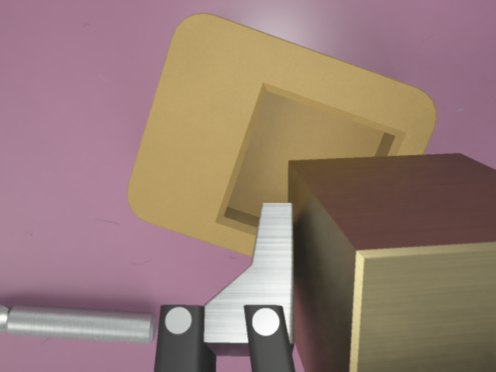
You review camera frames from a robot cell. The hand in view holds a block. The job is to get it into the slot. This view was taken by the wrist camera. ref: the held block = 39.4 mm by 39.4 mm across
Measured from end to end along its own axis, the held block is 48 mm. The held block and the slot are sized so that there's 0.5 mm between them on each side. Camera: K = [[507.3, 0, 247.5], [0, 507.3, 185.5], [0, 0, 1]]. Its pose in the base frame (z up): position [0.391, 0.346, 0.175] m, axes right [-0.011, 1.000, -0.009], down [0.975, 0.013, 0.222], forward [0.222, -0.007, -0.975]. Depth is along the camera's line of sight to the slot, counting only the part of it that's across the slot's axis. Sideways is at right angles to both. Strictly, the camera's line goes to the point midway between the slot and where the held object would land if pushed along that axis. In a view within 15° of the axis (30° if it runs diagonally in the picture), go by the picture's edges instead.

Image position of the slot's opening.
[308, 178]
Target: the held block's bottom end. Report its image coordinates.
[369, 237]
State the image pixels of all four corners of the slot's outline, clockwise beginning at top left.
[267, 91], [397, 136], [346, 259], [223, 218]
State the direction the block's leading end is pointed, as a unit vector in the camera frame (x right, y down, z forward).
[-0.12, -0.30, 0.95]
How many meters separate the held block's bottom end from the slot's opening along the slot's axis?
Unclear when looking along the axis: about 0.0210 to 0.0380 m. A look from the side would settle it.
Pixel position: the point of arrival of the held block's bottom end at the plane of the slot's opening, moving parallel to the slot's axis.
[343, 200]
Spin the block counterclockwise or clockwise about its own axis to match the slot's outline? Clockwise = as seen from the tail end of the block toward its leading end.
Clockwise
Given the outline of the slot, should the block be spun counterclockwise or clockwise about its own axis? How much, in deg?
Clockwise, 20 degrees
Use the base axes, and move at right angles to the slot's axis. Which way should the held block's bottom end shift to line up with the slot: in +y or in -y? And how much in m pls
-y, 0.0107 m
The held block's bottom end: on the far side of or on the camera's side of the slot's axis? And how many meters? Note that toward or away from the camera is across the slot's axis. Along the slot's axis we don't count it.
Far side, 0.0113 m
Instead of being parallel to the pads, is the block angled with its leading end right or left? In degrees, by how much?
Left, 10 degrees
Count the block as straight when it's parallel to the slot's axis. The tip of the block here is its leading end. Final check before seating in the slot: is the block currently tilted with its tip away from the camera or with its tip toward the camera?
It is tilted with its tip 8° toward the camera.
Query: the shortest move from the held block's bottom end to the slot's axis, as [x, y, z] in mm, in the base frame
[-6.5, -10.7, 0.0]
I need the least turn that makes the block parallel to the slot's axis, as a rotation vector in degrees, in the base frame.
[7, -5, 0]
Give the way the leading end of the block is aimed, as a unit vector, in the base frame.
[-0.08, -0.13, -0.99]
